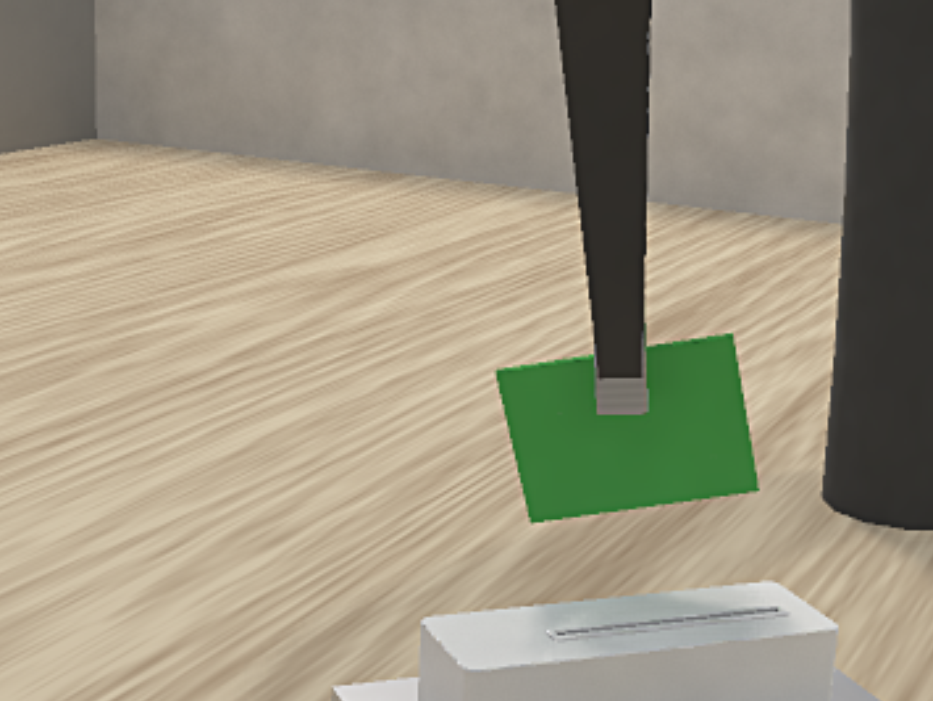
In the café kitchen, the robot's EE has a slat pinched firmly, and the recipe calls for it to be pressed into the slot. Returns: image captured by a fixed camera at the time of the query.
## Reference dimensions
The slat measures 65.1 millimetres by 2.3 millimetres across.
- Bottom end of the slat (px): [643, 506]
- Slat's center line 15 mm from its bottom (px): [634, 460]
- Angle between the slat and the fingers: 15 deg
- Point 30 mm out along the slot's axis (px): [678, 513]
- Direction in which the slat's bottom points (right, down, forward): [0.20, 0.87, 0.45]
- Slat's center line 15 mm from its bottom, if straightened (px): [647, 455]
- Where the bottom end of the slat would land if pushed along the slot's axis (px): [639, 568]
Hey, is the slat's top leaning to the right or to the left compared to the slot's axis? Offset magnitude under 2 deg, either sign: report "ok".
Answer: Left
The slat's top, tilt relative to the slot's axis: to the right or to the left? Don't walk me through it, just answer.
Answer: Left
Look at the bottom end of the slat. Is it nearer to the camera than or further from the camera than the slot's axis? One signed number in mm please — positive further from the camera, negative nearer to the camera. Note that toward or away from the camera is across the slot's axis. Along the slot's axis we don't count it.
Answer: 37.8
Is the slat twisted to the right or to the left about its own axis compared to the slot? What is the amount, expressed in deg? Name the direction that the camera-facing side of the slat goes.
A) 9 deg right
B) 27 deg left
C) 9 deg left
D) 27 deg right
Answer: B
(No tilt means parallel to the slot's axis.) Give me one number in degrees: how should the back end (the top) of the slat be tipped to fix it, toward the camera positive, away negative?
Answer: -13°
